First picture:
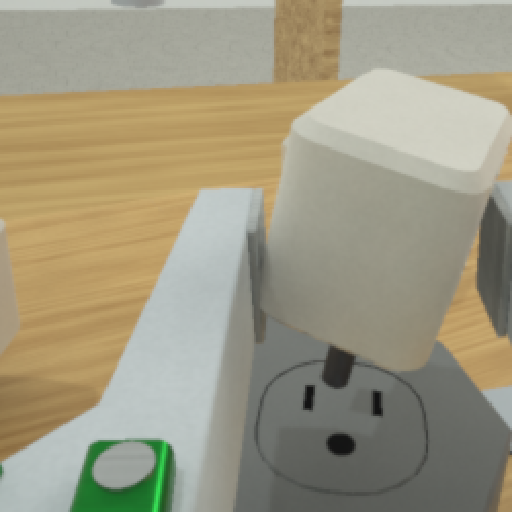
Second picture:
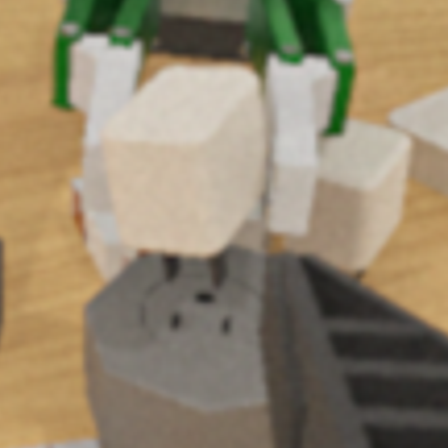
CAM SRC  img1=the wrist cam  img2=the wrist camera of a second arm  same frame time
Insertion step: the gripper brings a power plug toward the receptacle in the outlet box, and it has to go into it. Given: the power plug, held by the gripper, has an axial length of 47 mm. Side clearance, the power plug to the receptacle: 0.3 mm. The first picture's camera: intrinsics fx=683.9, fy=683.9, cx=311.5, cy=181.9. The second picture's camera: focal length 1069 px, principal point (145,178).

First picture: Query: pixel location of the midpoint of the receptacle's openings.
(342,419)
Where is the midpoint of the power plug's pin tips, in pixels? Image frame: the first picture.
(345,360)
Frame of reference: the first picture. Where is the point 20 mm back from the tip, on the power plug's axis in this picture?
(373,265)
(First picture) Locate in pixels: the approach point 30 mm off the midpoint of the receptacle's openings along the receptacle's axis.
(353,277)
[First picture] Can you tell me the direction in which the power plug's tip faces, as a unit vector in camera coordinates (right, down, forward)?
[-0.20, 0.88, 0.43]
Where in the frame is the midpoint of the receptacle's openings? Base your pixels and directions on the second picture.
(203,311)
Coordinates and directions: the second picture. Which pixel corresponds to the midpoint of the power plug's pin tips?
(205,268)
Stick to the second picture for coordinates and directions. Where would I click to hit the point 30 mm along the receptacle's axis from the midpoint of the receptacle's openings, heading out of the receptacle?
(207,210)
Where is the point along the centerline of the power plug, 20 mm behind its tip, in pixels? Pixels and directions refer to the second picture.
(195,198)
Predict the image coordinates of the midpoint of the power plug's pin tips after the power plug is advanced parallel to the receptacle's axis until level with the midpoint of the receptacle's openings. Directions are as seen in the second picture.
(203,311)
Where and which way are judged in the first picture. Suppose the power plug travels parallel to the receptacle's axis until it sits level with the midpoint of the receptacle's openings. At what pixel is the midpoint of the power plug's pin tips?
(341,419)
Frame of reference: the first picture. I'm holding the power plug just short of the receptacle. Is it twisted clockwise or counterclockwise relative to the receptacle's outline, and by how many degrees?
Clockwise, 17.7 degrees.
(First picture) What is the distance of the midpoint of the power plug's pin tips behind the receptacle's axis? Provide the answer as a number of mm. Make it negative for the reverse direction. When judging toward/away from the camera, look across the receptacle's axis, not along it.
0
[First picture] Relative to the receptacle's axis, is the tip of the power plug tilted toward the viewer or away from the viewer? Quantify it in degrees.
1.0° away
